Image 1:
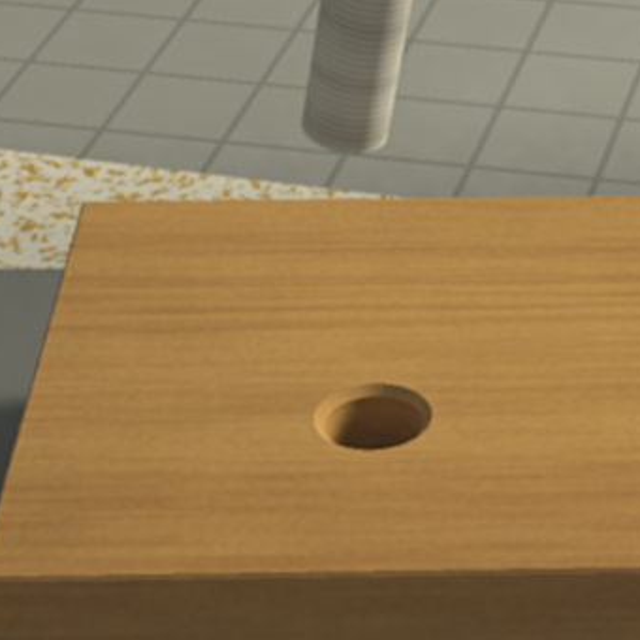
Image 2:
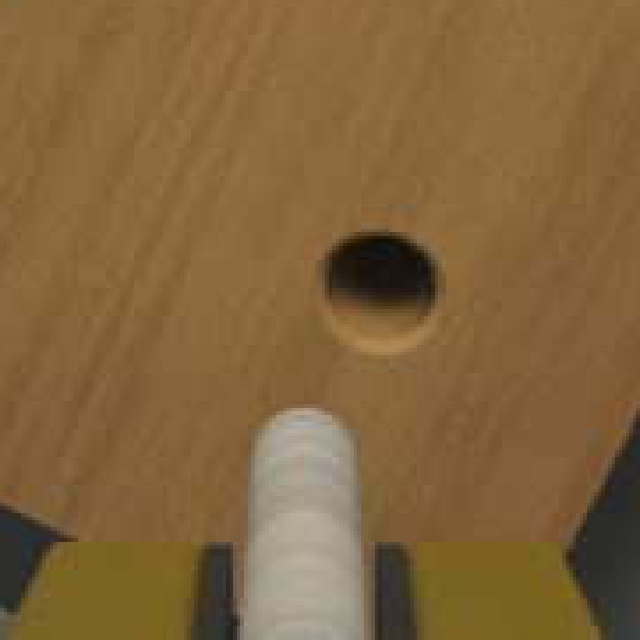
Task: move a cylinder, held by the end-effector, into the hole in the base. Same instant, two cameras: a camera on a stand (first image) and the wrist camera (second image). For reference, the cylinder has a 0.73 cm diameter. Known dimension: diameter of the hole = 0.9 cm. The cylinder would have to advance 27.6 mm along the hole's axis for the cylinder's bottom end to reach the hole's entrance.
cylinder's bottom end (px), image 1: x=344, y=130
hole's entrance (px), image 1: x=373, y=416
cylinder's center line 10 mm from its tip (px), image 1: x=361, y=25
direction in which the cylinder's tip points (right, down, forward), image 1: [-0.21, 0.75, 0.62]
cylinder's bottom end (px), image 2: x=304, y=461
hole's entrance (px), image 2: x=379, y=292
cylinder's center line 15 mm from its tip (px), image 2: x=304, y=541
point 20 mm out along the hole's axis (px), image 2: x=355, y=411
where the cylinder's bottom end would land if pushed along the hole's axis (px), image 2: x=345, y=289
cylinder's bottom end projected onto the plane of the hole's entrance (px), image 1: x=363, y=400

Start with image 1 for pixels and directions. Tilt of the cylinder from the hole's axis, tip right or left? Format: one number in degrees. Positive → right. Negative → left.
-11.8

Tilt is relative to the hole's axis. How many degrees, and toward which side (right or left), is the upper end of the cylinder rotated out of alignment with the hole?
11.8° to the right

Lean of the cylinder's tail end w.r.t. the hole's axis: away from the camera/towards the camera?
towards

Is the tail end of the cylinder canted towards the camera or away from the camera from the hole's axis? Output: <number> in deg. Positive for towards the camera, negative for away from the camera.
3.3

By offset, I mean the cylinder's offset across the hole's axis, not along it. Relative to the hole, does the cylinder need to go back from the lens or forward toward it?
Forward toward the lens, 2.7 mm.

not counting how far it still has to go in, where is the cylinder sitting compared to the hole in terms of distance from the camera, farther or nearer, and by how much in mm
farther, 2.7 mm

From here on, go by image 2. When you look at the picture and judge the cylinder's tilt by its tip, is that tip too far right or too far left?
The tip is too far left.

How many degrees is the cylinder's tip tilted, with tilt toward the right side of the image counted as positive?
-4.6°
